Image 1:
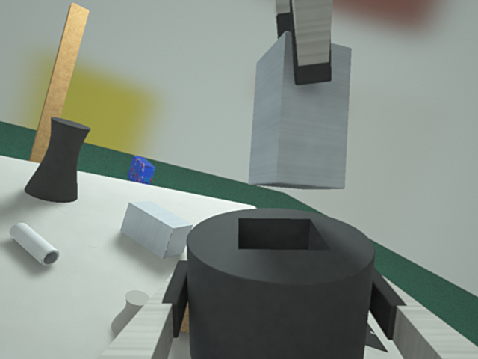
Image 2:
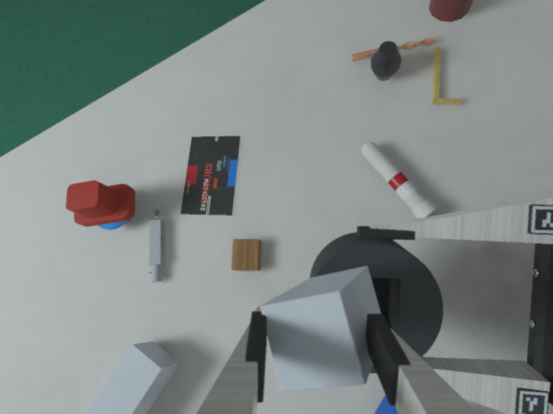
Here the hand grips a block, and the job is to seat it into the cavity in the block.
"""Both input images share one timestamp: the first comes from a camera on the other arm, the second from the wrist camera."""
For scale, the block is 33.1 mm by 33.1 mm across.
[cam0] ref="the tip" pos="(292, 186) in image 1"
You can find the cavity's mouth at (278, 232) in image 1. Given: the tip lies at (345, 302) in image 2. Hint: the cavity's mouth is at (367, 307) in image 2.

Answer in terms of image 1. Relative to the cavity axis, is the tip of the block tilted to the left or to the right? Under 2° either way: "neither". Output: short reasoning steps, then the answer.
Tip at (292, 186)
30 mm back along its center line: (296, 124)
If it were straight, that would be at (295, 122)
The difference has a component of 1.2 px to the right
At about 2.19 px/mm, that's 1.2 / 2.19 = 0.5 mm
Its back end leans asin(0.5 / 30) = 1° that way, so its tip points to the left
Answer: neither
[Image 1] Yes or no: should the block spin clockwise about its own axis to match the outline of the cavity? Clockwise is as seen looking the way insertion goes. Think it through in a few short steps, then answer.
Across its tip, its midline runs from (261, 184) to (322, 189)
Matched to the cavity, that would run from (258, 184) to (327, 189)
So it's rolled about 18° anticlockwise
Answer: Yes
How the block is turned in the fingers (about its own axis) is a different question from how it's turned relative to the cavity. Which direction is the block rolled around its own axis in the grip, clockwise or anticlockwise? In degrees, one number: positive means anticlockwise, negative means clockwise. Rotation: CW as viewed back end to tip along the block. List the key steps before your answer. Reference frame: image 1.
Across its tip, its midline runs from (261, 184) to (322, 189)
Square in the fingers, that would run from (258, 184) to (326, 189)
So it's rolled about 17° anticlockwise
Answer: 17
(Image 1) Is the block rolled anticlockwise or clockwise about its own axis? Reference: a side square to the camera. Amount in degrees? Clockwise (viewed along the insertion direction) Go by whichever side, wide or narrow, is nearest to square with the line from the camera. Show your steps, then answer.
Across its tip, its midline runs from (261, 184) to (322, 189)
Square to the camera, that would run from (258, 184) to (328, 189)
So it's rolled about 28° anticlockwise
Answer: Anticlockwise, 28°
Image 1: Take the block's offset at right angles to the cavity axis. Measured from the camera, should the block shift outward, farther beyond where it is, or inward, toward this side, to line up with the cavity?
Inward
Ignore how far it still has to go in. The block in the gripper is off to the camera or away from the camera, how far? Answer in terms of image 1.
Away from the camera, 14.8 mm.
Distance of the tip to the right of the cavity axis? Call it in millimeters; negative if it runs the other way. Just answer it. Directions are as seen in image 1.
5.5
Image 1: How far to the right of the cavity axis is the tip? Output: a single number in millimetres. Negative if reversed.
5.5
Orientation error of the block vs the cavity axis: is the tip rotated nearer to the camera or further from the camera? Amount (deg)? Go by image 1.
Nearer, 16°
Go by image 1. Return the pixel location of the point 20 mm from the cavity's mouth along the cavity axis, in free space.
(280, 187)
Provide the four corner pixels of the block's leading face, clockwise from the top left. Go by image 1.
(249, 184), (276, 183), (343, 189), (305, 189)
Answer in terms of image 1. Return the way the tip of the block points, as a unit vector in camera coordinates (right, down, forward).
[-0.07, 1.00, -0.06]
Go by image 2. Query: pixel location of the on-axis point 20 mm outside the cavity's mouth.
(372, 320)
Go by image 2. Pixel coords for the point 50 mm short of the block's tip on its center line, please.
(319, 331)
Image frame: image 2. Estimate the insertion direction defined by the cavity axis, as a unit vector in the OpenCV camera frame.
[0.12, -0.06, 0.99]
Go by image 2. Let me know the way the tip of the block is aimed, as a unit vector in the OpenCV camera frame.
[0.39, 0.01, 0.92]
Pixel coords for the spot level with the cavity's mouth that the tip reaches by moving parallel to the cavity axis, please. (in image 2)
(343, 292)
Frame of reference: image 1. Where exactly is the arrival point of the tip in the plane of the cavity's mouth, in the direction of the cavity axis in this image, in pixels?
(291, 221)
